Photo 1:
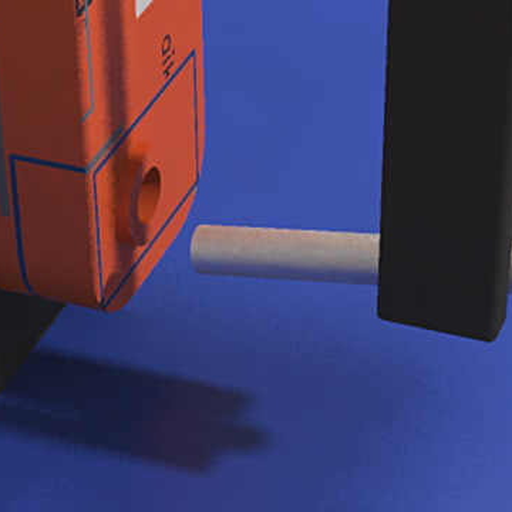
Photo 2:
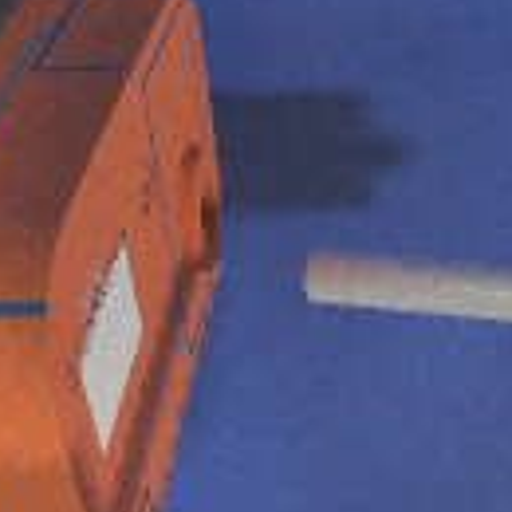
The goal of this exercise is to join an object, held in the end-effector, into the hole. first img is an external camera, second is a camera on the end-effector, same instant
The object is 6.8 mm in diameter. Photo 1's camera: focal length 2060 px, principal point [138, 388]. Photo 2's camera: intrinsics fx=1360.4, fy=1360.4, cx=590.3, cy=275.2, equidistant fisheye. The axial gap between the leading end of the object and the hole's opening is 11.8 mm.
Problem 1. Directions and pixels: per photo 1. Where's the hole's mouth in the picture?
[149, 195]
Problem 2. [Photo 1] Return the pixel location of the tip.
[200, 249]
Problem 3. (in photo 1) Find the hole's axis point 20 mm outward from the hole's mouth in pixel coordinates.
[281, 221]
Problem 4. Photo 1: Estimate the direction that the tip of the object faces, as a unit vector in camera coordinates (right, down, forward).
[-0.90, -0.08, 0.43]
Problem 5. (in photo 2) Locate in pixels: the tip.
[313, 273]
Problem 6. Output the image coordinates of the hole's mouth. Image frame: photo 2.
[208, 209]
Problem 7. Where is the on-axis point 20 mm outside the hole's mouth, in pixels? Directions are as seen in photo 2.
[374, 207]
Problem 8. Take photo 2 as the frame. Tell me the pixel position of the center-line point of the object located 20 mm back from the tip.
[474, 289]
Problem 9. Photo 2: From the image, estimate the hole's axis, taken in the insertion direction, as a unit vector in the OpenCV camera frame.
[-1.00, 0.01, -0.06]
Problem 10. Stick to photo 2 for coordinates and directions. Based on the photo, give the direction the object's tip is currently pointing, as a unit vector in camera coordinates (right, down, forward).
[-0.99, -0.09, 0.07]
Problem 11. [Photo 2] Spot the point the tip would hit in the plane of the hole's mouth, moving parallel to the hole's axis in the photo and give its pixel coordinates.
[219, 274]
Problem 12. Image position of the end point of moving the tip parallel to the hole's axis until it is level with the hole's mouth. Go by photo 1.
[122, 233]
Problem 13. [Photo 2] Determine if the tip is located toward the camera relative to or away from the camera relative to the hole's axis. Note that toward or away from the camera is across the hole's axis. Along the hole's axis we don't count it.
Away
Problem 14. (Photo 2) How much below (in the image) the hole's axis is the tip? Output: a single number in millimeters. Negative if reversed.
+7.8
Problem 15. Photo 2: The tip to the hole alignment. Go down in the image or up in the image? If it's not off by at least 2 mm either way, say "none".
Up
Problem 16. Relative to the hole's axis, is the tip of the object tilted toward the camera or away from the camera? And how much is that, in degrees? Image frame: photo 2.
Away, 8°
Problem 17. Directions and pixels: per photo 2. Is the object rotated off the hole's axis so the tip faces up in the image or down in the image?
Up
